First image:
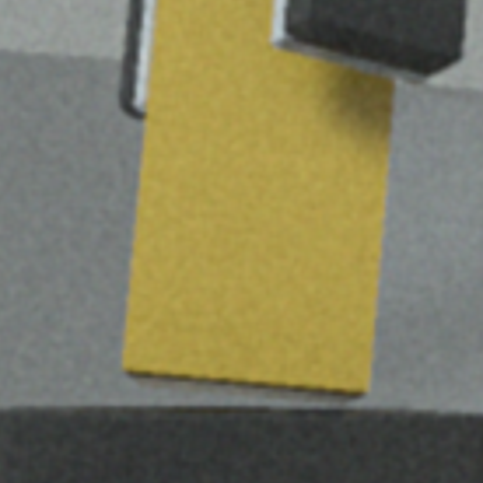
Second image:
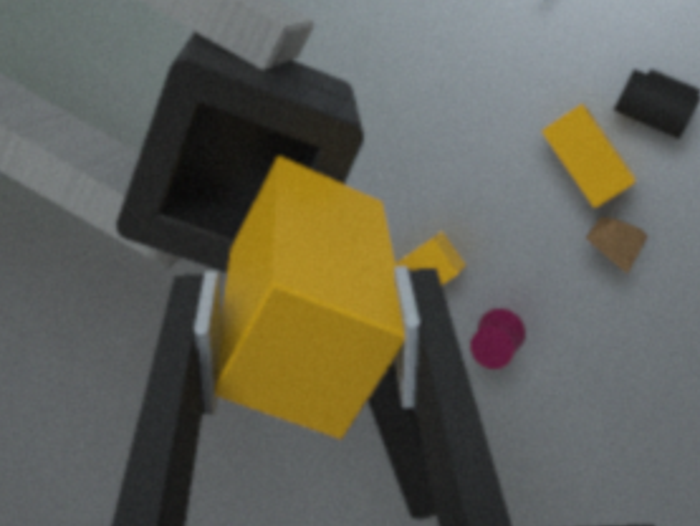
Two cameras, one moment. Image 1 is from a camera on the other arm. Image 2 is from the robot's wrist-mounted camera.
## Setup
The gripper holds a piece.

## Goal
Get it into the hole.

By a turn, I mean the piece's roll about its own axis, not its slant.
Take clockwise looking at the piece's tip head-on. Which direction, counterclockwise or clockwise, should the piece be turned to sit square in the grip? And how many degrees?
Clockwise, 27°
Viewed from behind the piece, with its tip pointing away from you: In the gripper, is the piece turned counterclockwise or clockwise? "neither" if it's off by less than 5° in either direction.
Clockwise
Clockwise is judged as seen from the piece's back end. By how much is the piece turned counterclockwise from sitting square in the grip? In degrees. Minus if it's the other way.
-27
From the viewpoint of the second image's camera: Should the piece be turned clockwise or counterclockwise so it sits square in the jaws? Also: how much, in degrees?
Counterclockwise, 27°
